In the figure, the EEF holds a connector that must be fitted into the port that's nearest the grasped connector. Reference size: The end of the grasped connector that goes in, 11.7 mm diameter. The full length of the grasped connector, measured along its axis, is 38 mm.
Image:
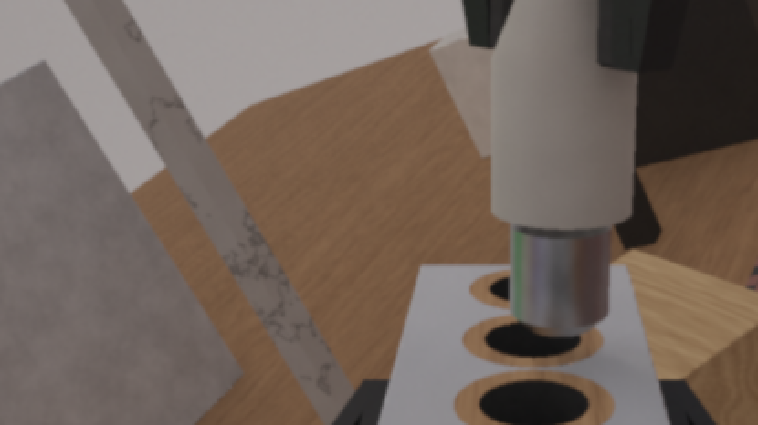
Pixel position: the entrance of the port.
(532, 338)
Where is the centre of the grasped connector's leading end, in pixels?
(559, 324)
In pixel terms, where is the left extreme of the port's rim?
(484, 338)
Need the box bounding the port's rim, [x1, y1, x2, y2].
[484, 321, 581, 358]
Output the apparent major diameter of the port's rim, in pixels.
97 px
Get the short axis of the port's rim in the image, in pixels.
37 px
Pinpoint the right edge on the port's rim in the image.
(581, 339)
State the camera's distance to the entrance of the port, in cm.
13.9 cm
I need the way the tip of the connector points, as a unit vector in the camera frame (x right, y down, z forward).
[-0.01, 0.95, 0.31]
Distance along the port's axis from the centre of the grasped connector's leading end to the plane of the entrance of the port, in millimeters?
4.2 mm
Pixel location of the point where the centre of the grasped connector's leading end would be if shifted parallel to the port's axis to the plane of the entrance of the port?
(558, 356)
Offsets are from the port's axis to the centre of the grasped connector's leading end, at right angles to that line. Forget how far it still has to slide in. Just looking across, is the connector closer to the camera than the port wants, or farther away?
closer
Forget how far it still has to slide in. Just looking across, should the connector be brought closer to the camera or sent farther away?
farther away
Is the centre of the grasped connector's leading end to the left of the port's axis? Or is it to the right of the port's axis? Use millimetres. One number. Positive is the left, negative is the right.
-3.2
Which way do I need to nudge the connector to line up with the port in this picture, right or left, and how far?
Left, 3.2 mm
